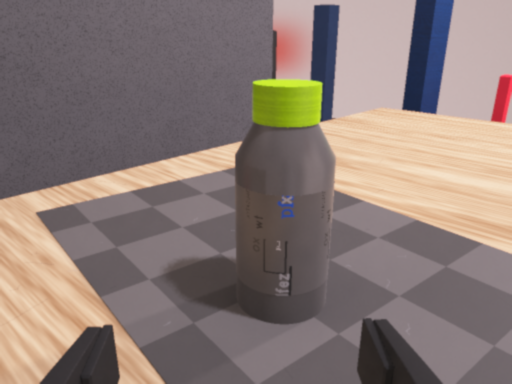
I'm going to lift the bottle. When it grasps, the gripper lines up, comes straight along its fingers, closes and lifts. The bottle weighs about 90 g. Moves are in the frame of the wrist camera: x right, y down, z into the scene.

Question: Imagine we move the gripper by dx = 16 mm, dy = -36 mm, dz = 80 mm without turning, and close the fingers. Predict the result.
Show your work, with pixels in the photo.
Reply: Open fingertips: [211, 202] and [349, 200]
Their height above the table: 50 mm
Way in: clear.
The fingers overlap it by 22 mm from their tips.
Width at the pads: 42 mm
Once gripped, the pads press on it head-on.
Weight: about 90 g
Center of mass: [283, 212]
The pads can hold that.
Answer: It's held firmly, and lifts cleanly.

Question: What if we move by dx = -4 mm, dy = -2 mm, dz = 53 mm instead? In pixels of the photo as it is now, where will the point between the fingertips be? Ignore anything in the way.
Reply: [235, 290]
